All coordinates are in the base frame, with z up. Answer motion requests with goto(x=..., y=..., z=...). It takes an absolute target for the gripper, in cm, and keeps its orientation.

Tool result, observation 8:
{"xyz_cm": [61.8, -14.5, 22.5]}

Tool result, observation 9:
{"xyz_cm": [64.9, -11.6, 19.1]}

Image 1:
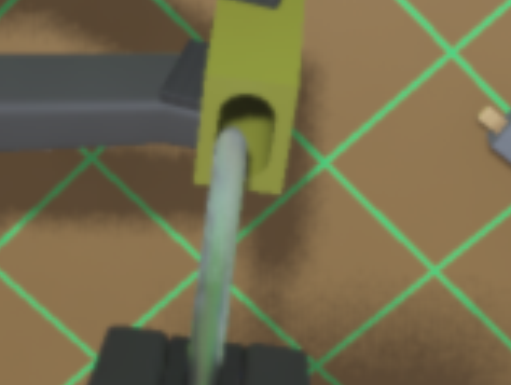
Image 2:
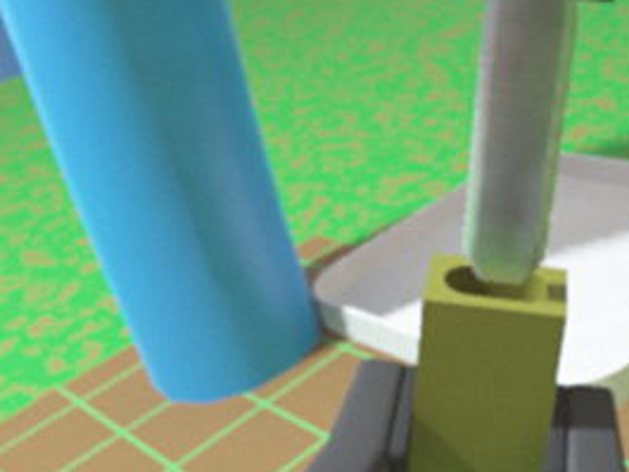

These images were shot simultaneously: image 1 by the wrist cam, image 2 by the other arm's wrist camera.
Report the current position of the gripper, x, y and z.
[64.9, -11.6, 19.1]
